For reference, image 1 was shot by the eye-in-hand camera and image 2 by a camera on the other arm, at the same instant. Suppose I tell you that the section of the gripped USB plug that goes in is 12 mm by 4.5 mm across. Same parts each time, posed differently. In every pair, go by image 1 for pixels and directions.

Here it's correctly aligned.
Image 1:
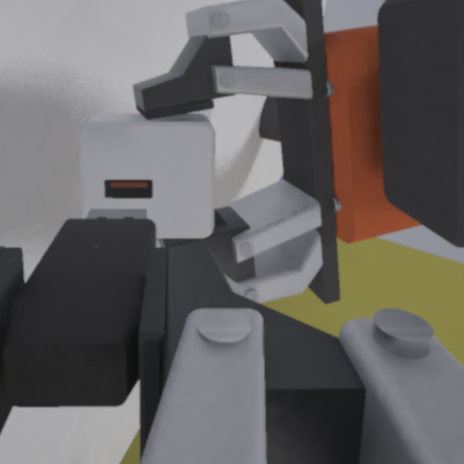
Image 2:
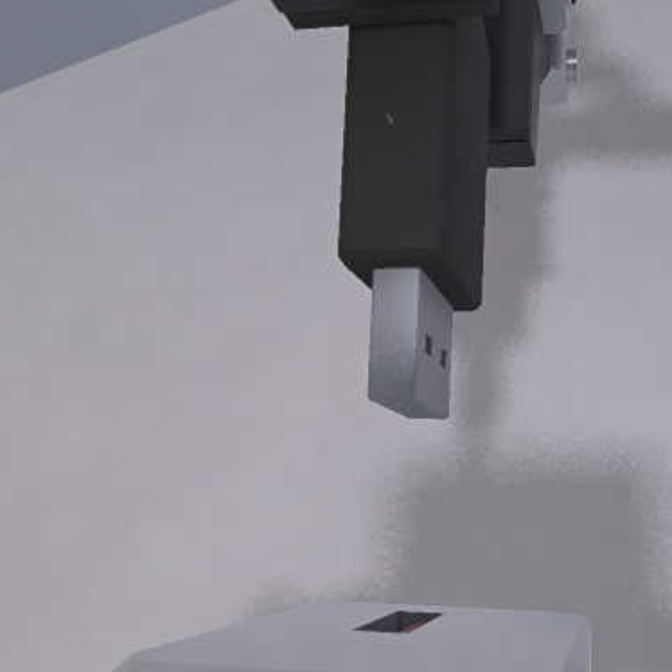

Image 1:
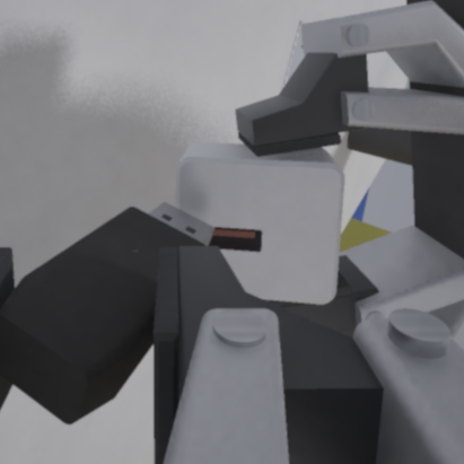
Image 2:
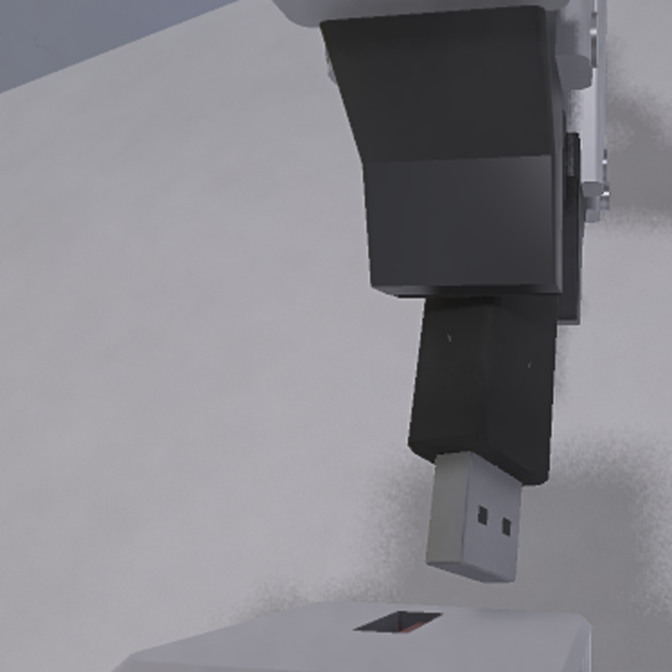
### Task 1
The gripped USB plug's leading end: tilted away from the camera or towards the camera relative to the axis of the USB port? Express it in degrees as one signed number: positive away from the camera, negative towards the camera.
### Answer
-3
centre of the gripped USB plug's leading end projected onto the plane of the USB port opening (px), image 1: (188, 216)
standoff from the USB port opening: 4 mm

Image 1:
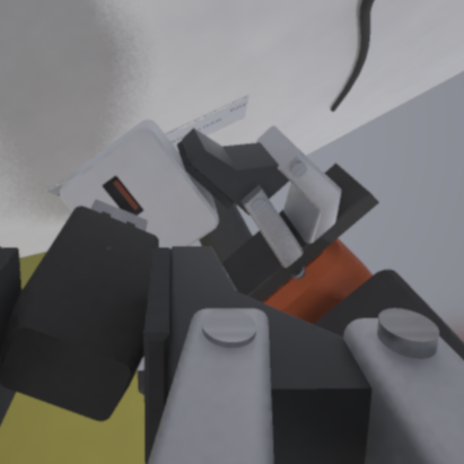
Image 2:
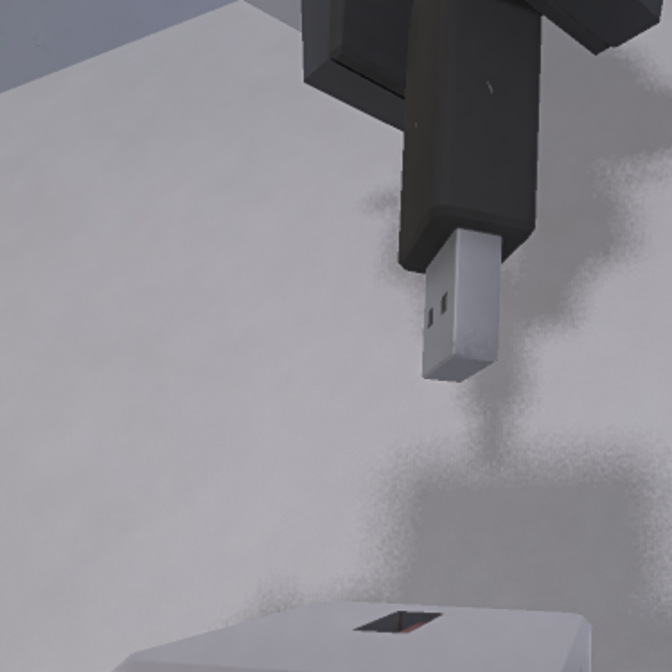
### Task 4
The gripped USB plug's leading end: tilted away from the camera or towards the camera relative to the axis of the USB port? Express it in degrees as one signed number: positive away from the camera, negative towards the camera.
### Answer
0
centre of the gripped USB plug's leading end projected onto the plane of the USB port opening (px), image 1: (129, 184)
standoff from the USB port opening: 24 mm

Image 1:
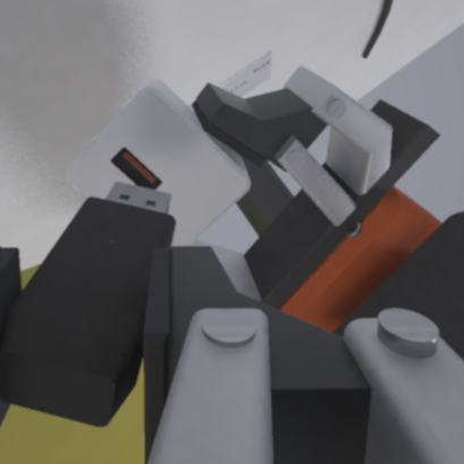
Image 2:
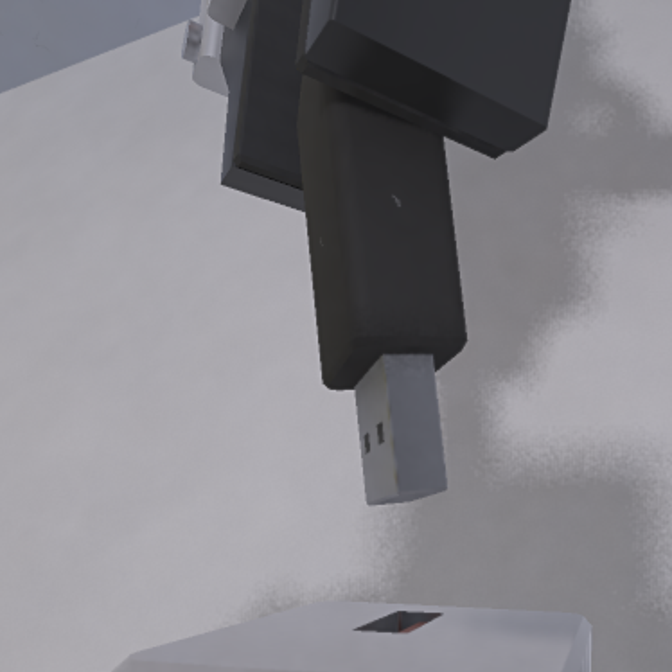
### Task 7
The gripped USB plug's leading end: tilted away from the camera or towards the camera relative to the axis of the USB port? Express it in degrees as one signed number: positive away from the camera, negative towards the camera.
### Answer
-8
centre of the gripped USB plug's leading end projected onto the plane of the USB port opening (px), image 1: (147, 178)
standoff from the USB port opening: 11 mm

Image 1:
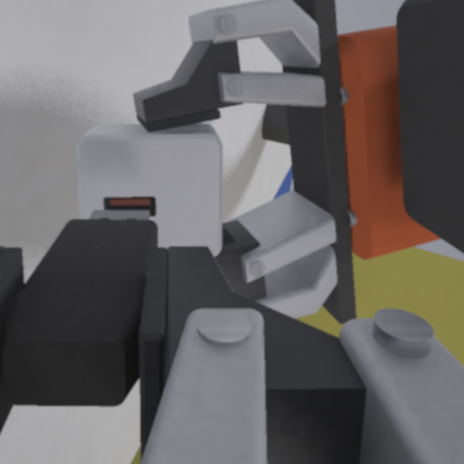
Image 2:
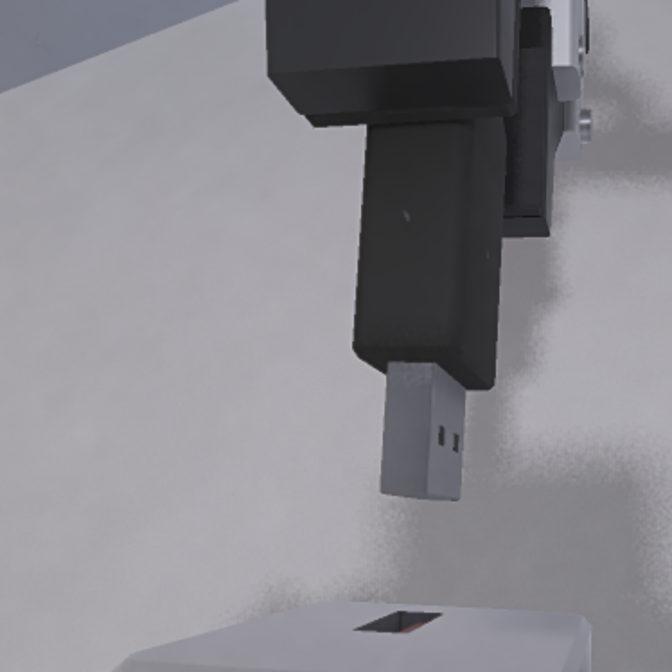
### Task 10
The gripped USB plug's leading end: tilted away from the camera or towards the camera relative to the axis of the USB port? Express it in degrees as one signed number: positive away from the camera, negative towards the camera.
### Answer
0
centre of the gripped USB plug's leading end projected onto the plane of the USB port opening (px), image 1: (127, 201)
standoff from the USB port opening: 12 mm
